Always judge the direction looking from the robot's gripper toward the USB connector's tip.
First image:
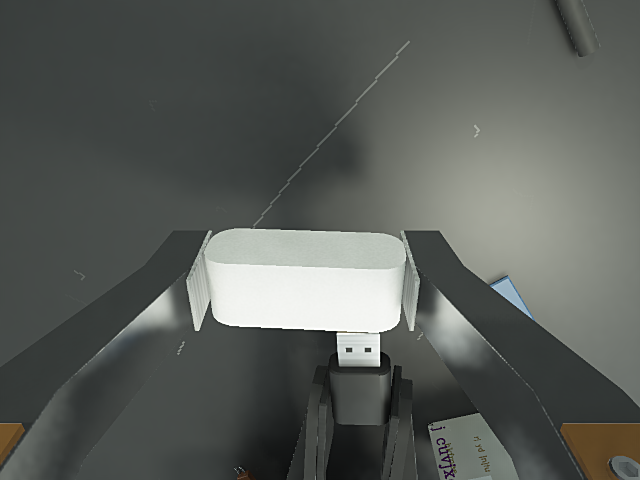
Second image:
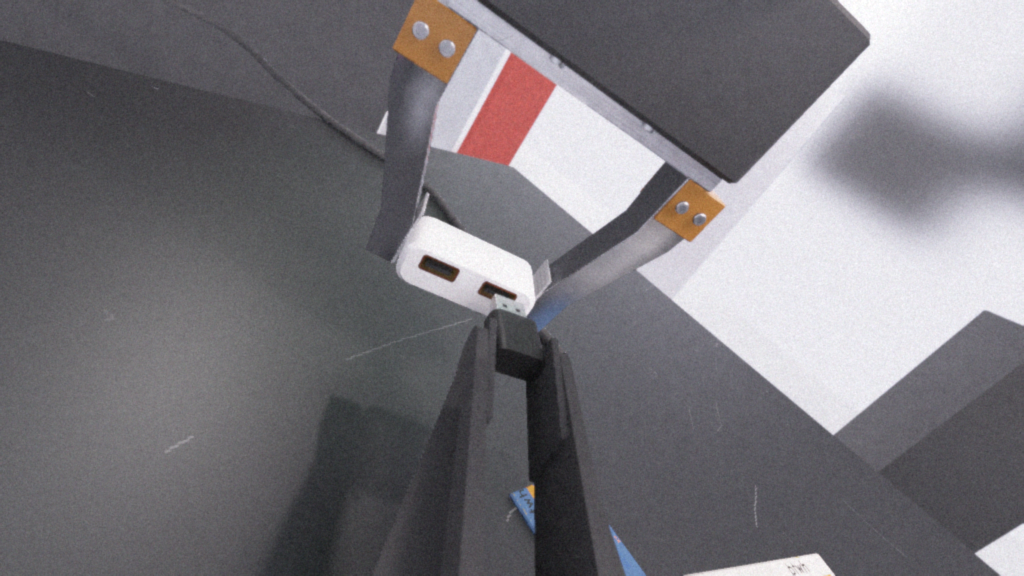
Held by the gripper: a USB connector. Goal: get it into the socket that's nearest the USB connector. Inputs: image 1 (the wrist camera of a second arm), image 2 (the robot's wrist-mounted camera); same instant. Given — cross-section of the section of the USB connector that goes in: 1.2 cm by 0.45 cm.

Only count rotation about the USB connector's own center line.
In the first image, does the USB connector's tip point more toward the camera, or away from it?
toward
